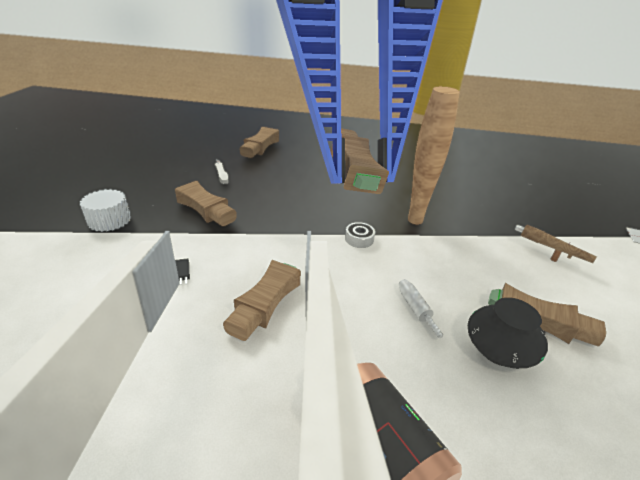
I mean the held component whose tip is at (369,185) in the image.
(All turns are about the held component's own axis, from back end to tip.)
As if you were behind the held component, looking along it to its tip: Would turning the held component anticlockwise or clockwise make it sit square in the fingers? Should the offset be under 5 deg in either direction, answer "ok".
Clockwise

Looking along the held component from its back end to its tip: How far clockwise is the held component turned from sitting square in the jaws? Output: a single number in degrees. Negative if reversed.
-10.2

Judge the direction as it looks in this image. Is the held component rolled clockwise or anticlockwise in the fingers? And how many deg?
Clockwise, 10.2 deg

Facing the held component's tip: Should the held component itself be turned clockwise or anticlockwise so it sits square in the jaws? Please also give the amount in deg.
Anticlockwise, 10.2 deg
